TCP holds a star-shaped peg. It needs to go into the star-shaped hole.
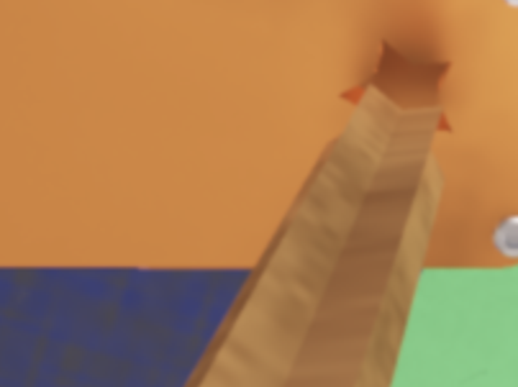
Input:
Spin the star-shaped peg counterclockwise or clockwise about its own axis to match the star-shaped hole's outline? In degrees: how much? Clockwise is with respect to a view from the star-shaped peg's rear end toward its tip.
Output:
clockwise, 2 degrees
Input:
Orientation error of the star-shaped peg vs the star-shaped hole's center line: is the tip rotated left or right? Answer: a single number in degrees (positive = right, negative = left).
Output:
3
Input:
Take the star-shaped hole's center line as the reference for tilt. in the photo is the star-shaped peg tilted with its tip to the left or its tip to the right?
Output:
right
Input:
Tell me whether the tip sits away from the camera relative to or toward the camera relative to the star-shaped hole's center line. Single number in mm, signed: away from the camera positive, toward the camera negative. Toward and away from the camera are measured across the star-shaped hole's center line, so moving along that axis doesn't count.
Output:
2
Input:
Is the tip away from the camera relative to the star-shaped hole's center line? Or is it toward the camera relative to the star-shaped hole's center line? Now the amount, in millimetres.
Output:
away, 2 mm
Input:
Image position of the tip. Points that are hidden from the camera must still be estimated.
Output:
(393, 139)
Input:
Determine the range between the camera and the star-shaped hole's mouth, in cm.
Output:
13.2 cm
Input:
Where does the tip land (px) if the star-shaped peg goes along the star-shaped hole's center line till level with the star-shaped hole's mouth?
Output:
(401, 110)
